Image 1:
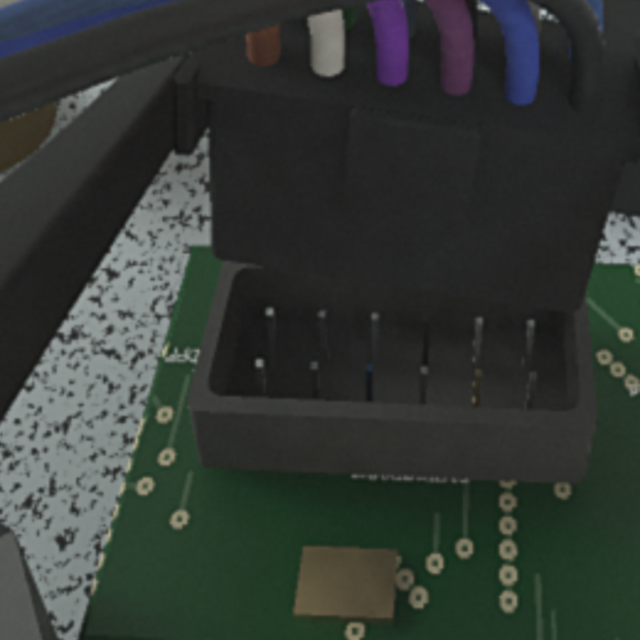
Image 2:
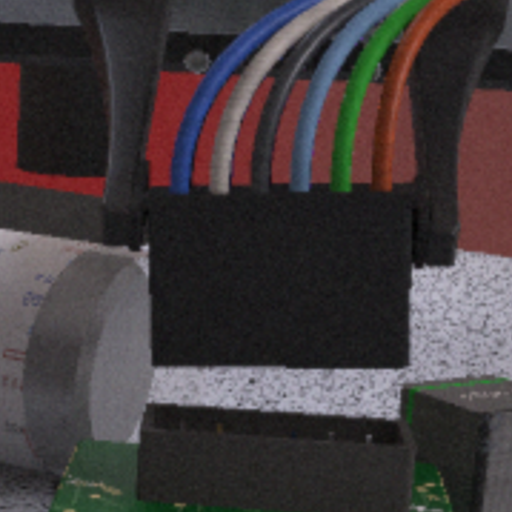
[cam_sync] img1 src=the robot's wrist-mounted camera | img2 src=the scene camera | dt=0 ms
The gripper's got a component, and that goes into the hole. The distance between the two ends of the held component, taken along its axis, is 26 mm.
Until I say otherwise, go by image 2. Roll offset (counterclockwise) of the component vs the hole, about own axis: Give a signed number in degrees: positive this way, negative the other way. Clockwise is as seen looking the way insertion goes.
-4

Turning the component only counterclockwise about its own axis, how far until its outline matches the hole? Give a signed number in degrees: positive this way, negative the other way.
+4

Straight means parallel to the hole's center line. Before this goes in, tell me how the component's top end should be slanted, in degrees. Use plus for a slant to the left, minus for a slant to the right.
-5°

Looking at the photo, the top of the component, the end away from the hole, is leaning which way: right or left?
left

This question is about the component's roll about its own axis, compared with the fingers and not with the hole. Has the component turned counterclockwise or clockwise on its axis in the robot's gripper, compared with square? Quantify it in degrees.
clockwise, 4 degrees

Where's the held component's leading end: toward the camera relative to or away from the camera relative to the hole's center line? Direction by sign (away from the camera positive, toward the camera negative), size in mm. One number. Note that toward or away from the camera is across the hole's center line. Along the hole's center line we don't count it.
-5.0
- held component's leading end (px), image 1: [404, 227]
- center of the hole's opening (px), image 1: [398, 334]
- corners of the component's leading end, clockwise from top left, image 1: [245, 148], [580, 198], [582, 316], [207, 259]
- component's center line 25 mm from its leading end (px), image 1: [426, 63]
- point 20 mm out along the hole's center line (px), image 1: [399, 218]
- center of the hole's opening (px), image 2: [276, 424]
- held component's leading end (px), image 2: [281, 358]
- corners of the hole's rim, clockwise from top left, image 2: [155, 405], [397, 421], [405, 446], [149, 428]
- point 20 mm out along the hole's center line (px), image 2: [285, 301]
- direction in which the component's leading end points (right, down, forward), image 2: [0.03, 0.97, 0.25]
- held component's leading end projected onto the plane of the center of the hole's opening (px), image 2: [275, 432]
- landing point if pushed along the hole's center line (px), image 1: [403, 293]
